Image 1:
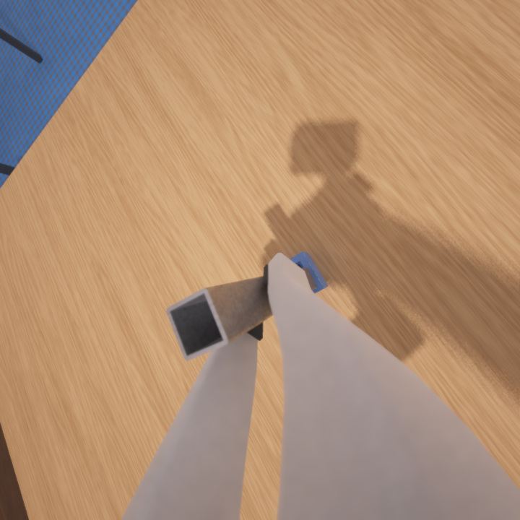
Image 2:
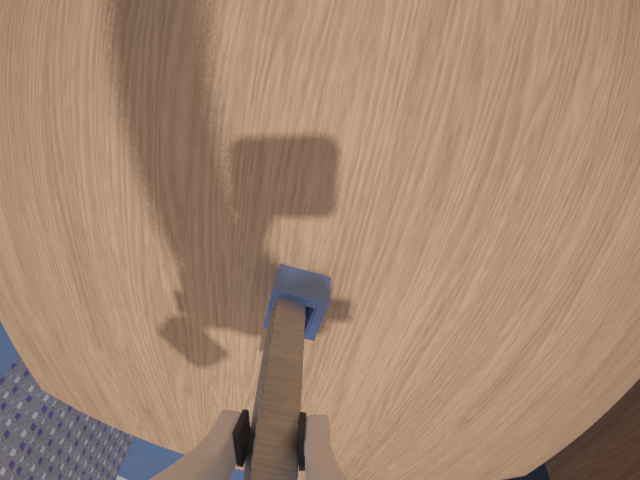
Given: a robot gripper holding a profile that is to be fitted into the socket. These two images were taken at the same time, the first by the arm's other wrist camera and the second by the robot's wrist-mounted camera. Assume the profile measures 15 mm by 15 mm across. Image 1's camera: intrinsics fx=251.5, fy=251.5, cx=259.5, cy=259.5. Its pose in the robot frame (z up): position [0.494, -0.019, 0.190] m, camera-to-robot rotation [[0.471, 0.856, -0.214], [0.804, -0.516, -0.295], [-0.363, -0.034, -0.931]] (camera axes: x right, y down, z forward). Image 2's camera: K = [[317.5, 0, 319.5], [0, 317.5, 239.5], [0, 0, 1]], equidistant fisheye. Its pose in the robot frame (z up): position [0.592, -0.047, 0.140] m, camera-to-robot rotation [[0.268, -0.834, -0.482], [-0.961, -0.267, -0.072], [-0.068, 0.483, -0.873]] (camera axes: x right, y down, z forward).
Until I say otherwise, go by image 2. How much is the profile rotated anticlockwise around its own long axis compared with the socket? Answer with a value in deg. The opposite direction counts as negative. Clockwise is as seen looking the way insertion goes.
-5
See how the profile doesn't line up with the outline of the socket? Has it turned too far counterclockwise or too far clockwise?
clockwise
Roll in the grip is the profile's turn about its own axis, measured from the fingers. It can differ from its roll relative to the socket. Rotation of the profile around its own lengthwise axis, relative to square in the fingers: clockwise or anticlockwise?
Clockwise
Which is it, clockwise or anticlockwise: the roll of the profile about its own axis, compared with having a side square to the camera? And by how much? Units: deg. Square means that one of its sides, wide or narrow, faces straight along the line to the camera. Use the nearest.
Clockwise, 12°
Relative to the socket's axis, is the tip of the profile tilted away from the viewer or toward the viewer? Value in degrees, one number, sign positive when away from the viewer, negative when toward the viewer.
1
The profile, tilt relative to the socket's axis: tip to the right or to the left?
Left
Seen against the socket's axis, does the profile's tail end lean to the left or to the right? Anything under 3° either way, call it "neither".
Right
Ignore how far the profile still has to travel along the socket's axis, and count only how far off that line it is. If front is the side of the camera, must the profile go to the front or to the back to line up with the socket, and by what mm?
To the back, 3.7 mm.
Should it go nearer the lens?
No
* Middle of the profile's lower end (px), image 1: x=302, y=281
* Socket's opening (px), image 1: x=295, y=280
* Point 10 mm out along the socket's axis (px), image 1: x=291, y=280
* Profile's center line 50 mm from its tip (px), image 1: x=277, y=291
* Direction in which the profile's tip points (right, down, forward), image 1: [0.40, -0.02, 0.92]
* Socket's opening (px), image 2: x=294, y=317
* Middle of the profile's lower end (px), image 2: x=287, y=311
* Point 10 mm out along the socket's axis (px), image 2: x=291, y=331
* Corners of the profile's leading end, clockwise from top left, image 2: x=277, y=296, x=306, y=304, x=297, y=325, x=269, y=317
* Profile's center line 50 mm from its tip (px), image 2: x=277, y=395
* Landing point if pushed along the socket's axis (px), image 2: x=287, y=310
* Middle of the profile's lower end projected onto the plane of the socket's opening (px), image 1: x=303, y=281
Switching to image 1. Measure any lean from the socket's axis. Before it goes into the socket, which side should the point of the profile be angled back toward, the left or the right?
It should be angled back toward the left.
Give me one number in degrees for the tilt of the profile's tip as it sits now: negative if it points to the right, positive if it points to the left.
-2°
